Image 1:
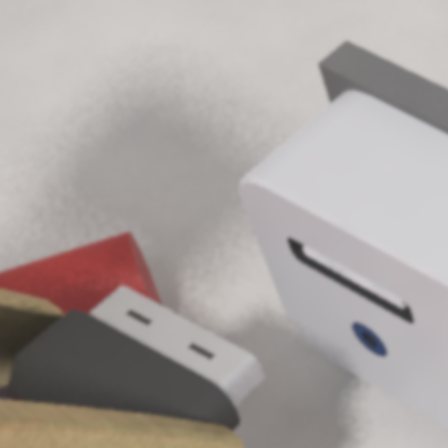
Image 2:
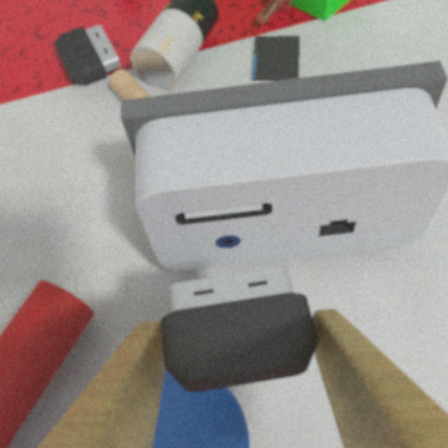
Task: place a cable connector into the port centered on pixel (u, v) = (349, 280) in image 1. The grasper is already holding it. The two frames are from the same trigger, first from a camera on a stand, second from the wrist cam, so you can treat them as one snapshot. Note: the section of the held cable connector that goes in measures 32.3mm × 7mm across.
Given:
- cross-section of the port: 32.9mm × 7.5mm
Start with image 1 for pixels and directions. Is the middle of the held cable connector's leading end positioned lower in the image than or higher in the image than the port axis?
Higher
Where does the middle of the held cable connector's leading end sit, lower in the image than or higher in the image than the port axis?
Higher
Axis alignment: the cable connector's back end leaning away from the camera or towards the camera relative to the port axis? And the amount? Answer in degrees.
5° towards
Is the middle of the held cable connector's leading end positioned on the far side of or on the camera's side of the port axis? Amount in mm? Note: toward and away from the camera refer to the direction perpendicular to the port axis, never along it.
15.3 mm to the camera's side
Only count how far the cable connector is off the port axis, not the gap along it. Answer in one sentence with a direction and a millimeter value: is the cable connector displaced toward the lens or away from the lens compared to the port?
It is displaced 15.3 mm toward the lens.
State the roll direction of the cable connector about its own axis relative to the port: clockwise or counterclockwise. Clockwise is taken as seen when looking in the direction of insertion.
Clockwise
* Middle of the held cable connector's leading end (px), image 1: (192, 331)
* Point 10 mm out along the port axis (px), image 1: (314, 313)
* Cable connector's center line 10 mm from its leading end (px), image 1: (150, 369)
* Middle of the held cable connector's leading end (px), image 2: (229, 280)
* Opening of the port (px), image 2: (223, 214)
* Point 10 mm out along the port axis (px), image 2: (226, 239)
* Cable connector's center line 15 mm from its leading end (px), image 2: (237, 331)
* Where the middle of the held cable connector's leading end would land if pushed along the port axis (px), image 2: (218, 179)
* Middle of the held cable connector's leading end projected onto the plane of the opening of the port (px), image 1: (326, 211)
